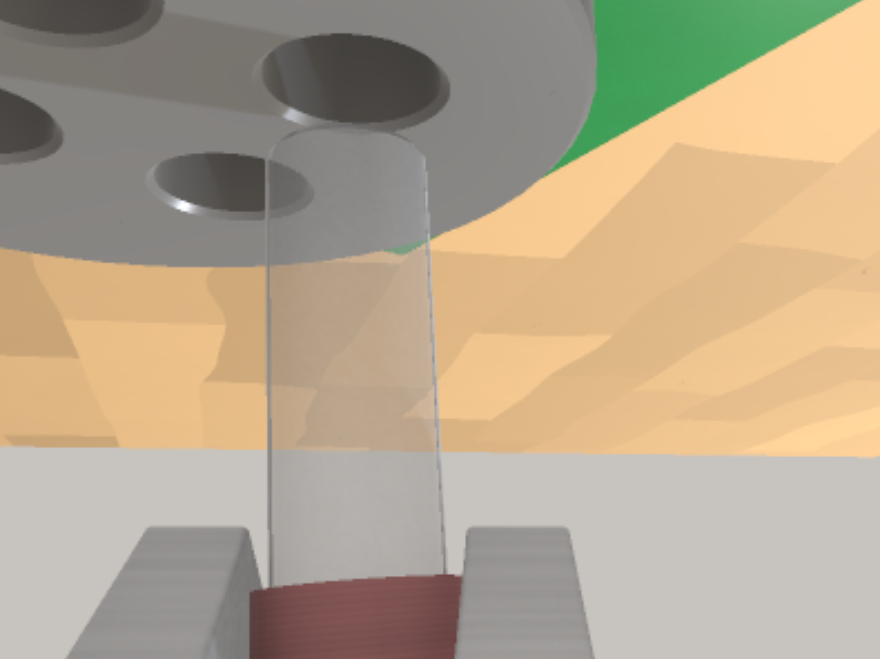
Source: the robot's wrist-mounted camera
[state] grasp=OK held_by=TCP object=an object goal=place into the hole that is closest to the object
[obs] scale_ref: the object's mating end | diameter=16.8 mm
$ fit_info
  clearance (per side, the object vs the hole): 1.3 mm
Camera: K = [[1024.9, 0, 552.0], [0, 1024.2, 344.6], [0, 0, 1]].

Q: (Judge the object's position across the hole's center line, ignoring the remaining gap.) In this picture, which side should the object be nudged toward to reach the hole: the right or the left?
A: It should be nudged toward the right.
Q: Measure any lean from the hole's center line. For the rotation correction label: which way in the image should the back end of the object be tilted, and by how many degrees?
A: Left, 2°
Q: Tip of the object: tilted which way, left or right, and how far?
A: 2° to the left
